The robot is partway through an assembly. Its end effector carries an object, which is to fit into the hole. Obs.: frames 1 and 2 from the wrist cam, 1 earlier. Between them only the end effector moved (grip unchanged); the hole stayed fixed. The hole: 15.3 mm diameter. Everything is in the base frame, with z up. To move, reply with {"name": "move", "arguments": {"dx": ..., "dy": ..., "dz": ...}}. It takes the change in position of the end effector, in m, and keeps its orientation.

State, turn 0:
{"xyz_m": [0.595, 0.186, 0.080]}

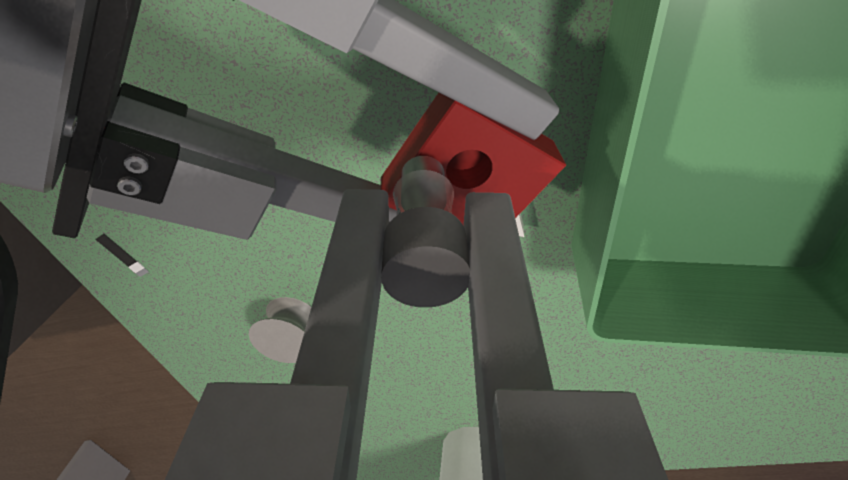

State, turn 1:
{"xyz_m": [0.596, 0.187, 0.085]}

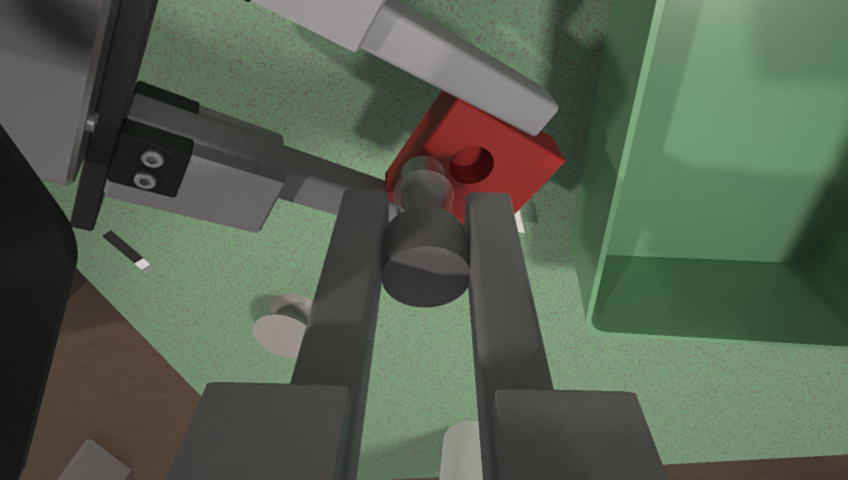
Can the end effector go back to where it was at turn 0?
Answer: {"name": "move", "arguments": {"dx": -0.001, "dy": -0.001, "dz": -0.005}}
